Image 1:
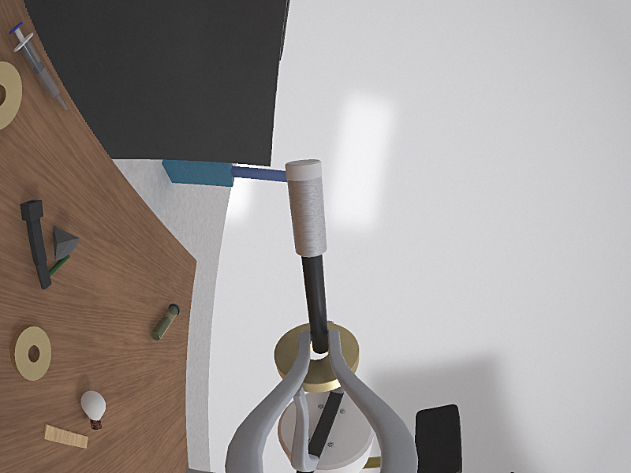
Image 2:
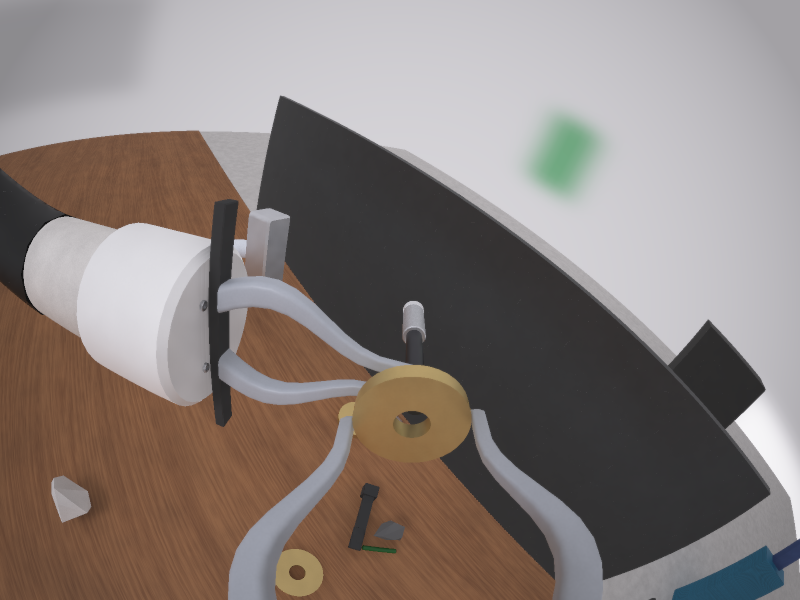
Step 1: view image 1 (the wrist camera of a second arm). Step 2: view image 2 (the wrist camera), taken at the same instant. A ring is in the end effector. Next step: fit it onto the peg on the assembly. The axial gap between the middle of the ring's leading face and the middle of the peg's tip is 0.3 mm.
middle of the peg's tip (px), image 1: (320, 347)
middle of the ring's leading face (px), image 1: (316, 349)
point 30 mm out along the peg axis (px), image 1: (323, 377)
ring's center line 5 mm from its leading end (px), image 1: (316, 355)
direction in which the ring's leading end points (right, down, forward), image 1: [-0.09, -0.91, -0.40]
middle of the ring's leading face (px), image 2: (411, 411)
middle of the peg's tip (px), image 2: (415, 407)
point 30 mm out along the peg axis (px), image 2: (416, 461)
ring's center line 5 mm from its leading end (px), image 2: (411, 419)
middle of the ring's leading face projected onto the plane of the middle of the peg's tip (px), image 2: (411, 411)
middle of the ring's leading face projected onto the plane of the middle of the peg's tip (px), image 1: (316, 349)
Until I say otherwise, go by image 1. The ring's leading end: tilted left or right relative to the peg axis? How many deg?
0°
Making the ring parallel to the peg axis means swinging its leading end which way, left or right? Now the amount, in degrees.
0°
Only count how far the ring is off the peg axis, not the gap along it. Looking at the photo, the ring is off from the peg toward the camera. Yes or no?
Yes
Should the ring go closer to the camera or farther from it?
Farther
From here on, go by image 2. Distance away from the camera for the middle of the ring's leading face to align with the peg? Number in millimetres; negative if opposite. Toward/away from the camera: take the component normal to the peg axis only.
-2
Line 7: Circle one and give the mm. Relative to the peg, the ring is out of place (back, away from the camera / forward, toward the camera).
Back, away from the camera, 2 mm
